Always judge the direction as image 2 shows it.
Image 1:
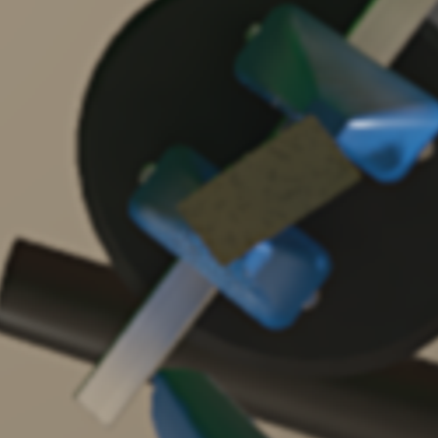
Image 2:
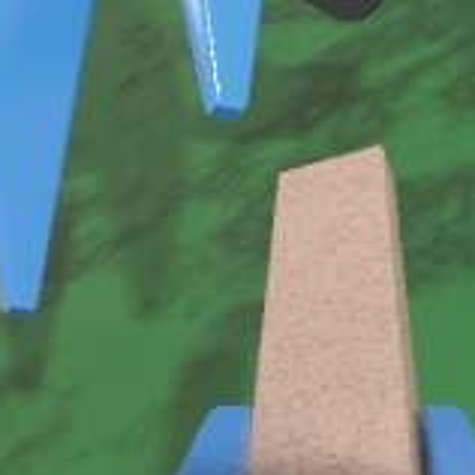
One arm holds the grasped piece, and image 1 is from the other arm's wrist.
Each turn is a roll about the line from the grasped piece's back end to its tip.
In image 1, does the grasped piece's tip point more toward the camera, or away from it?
Toward
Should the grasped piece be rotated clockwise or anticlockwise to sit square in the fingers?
Clockwise
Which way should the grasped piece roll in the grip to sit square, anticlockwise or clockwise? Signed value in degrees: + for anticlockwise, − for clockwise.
-17
